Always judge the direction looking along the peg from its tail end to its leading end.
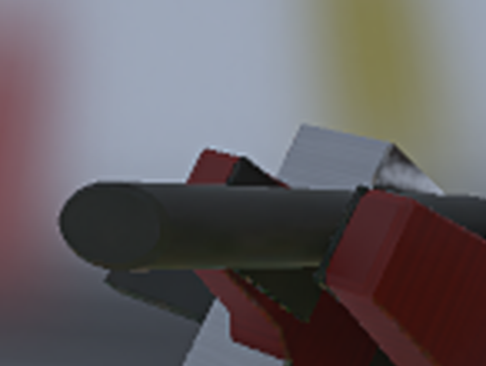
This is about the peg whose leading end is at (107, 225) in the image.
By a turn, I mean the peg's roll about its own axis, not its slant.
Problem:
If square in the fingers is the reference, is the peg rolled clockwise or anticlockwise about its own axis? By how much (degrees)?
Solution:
8° clockwise
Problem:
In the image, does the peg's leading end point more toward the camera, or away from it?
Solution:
toward
